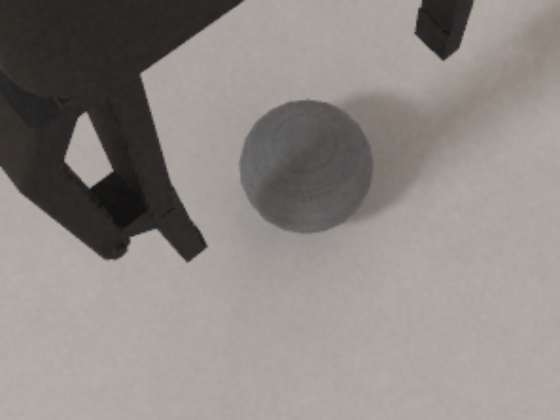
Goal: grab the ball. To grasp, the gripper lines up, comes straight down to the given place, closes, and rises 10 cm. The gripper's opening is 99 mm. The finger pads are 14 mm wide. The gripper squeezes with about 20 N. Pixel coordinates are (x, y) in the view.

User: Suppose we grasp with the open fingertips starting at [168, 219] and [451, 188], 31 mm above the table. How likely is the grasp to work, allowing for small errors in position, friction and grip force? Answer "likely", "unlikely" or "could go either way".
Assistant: could go either way
